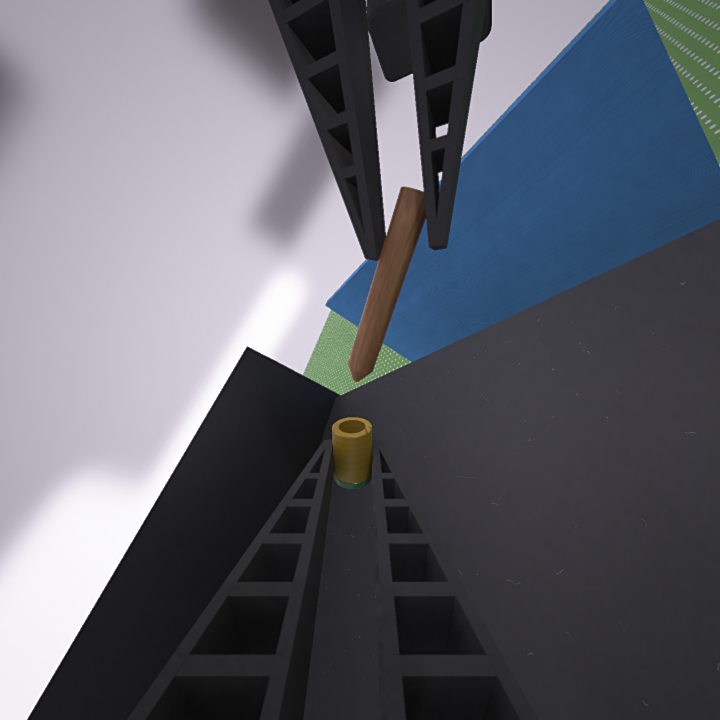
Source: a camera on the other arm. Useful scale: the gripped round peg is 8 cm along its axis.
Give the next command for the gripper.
Swing the gripped round peg's rear end 17° to the left and 8° further from the camera, pivoting on its tip. Move the gripped round peg 2.4 mm to the left and 0.8 mm further from the camera. Then guide it straight in.

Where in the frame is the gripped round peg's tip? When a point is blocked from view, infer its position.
[356, 380]

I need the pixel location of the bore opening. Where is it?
[352, 426]

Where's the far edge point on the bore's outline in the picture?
[351, 419]

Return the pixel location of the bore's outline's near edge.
[352, 433]

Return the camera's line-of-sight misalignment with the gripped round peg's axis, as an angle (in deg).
63°

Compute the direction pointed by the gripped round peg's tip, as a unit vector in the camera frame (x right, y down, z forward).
[-0.29, 0.88, 0.38]

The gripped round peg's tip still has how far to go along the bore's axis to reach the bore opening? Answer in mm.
24.4 mm

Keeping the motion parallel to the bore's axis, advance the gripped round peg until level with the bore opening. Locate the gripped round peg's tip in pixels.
[356, 426]

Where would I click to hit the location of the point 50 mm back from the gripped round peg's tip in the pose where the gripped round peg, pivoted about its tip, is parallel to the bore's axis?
[353, 267]
